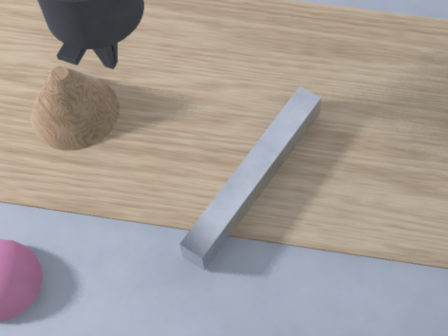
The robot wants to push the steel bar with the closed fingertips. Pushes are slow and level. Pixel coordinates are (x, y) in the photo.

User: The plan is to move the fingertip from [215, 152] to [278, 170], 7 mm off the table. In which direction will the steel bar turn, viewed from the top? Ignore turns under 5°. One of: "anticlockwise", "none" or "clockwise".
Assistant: clockwise
